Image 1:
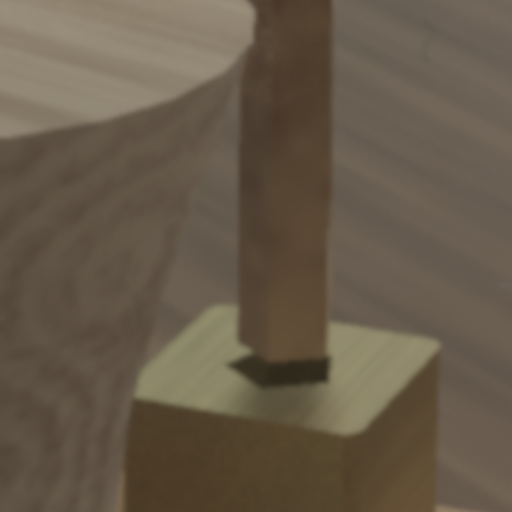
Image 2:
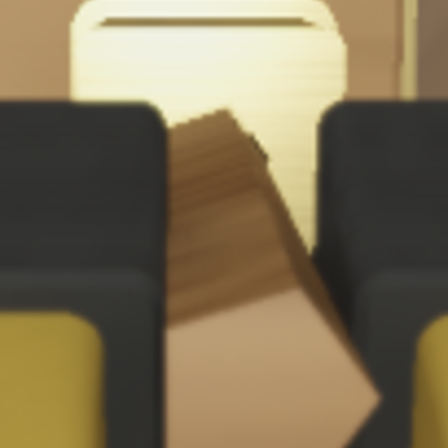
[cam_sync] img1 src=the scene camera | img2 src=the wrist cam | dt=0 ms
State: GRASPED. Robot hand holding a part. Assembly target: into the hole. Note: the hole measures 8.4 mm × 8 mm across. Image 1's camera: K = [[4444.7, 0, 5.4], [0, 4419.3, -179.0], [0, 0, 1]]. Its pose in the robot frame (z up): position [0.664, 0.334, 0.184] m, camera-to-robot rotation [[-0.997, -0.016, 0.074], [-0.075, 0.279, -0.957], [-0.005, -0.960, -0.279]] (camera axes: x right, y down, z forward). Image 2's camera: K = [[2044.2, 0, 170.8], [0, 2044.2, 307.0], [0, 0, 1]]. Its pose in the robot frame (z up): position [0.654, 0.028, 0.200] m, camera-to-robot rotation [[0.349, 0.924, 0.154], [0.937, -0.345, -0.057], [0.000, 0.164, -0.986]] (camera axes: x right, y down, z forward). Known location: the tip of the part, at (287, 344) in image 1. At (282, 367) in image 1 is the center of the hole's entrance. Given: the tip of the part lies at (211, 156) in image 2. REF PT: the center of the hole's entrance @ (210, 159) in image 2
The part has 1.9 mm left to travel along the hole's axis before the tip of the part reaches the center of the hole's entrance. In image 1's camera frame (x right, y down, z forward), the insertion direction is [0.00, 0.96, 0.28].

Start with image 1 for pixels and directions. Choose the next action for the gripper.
It's lined up and straight, so push it straight in.
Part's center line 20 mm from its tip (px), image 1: (290, 92)
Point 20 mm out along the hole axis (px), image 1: (286, 116)
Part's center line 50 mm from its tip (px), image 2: (231, 253)
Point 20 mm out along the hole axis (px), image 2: (216, 188)
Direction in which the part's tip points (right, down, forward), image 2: [0.00, -0.17, 0.99]
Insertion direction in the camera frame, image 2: [0.00, -0.16, 0.99]
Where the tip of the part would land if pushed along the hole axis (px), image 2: (210, 154)
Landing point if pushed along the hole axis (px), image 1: (287, 368)
